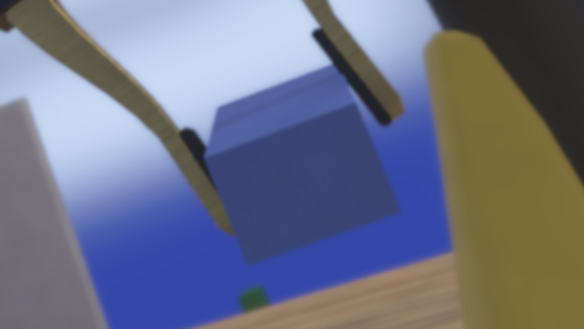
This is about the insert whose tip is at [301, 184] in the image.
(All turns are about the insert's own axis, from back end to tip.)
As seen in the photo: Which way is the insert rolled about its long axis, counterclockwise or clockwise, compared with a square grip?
Clockwise
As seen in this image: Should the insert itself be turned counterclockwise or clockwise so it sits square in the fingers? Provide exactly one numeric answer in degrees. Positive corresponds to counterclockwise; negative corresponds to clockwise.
16
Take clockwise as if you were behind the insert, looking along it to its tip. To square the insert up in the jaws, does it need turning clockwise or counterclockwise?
Clockwise
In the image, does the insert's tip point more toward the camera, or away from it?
Toward
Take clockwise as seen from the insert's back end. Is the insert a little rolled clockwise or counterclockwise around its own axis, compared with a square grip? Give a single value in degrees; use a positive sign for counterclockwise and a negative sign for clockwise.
16
